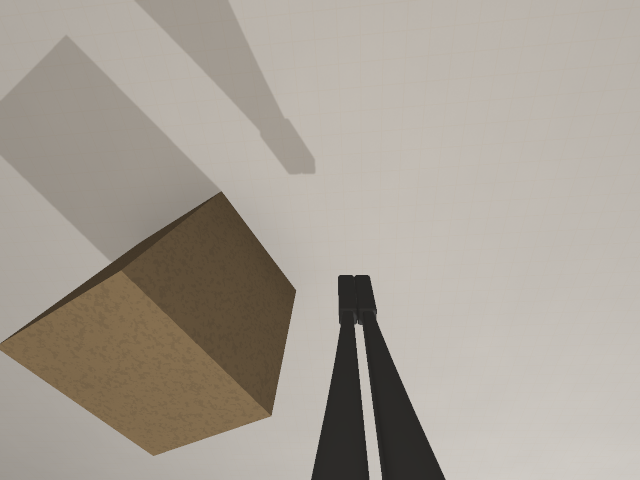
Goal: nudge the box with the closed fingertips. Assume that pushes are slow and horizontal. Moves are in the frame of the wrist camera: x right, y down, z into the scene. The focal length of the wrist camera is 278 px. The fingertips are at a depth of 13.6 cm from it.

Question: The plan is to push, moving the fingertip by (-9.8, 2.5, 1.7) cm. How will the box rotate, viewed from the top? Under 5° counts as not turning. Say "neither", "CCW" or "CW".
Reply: neither

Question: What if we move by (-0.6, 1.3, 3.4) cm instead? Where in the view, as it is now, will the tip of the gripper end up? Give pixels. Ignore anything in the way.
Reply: (337, 295)

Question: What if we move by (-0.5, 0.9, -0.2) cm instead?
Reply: (343, 300)

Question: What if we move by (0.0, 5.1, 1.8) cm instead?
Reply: (349, 369)

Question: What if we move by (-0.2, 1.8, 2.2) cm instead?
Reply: (344, 308)

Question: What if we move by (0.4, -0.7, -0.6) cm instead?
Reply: (363, 268)

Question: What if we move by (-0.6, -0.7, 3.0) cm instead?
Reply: (337, 263)

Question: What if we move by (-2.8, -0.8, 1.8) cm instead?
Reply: (298, 262)
